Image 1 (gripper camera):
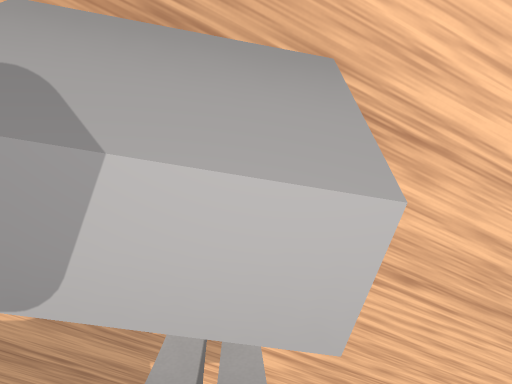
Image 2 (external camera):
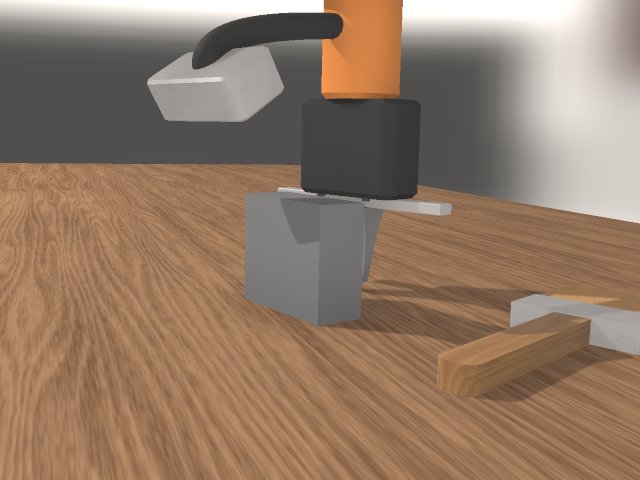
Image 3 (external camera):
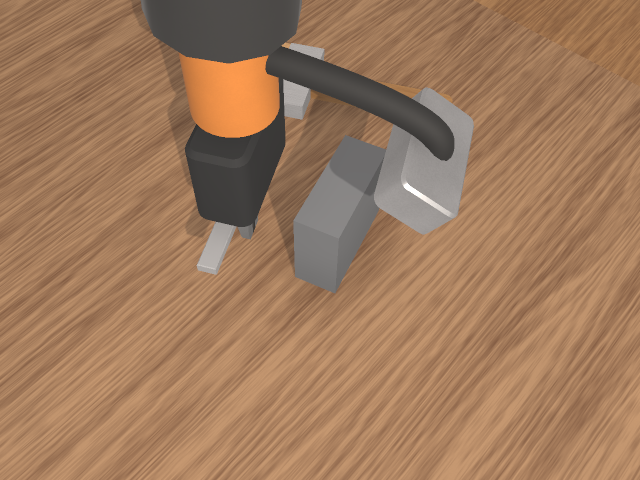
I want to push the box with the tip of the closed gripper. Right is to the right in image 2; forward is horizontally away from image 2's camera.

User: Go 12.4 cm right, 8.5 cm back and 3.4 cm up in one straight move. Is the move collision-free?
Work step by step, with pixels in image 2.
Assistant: Path of the gripper's tip: (354, 281) to (624, 253)
Height above the table: 0.6 cm to 4.0 cm
Nothing is in the way.
Answer: Yes.
